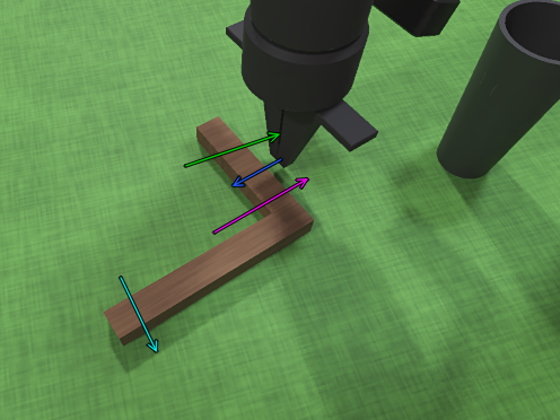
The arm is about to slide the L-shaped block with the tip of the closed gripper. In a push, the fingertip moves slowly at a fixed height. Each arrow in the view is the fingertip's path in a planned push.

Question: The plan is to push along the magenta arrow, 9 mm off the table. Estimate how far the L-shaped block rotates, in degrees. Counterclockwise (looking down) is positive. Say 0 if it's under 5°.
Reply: 0
